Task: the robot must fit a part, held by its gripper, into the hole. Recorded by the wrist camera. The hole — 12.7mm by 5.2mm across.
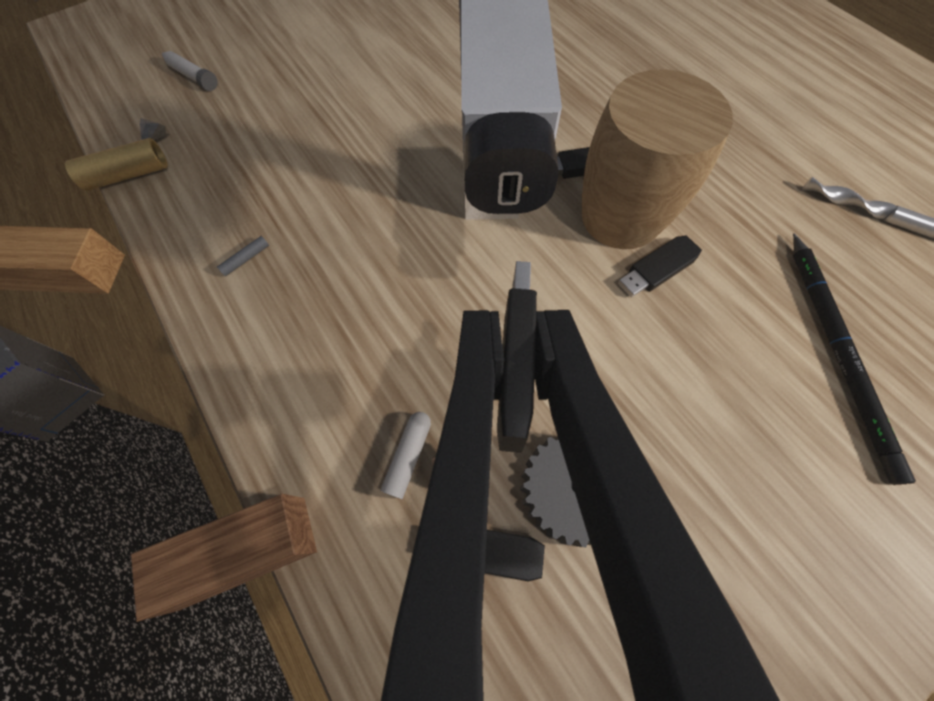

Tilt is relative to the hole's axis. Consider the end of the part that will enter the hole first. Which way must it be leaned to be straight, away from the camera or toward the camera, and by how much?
Toward the camera, 6°

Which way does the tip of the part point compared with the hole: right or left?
Right
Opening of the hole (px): (509, 189)
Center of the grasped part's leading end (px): (521, 273)
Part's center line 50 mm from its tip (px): (513, 429)
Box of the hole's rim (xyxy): [501, 174, 519, 202]
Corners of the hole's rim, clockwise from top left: (503, 175), (519, 174), (515, 202), (501, 202)
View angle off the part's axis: 52°
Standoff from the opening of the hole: 33.6 mm
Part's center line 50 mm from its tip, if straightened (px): (531, 434)
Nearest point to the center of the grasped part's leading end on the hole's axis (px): (514, 273)
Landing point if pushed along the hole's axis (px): (515, 189)
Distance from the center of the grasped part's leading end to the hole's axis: 2.0 mm
